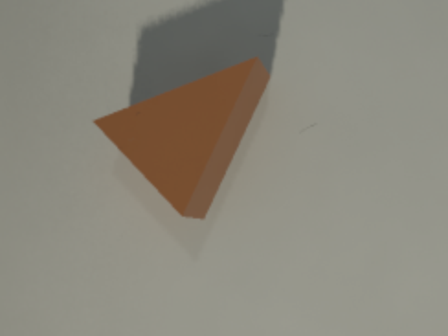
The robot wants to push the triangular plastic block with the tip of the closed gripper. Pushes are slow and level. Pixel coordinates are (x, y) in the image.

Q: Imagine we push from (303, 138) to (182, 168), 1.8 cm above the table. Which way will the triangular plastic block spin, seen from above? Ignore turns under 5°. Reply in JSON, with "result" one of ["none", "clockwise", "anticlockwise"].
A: {"result": "clockwise"}

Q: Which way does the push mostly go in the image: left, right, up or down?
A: left
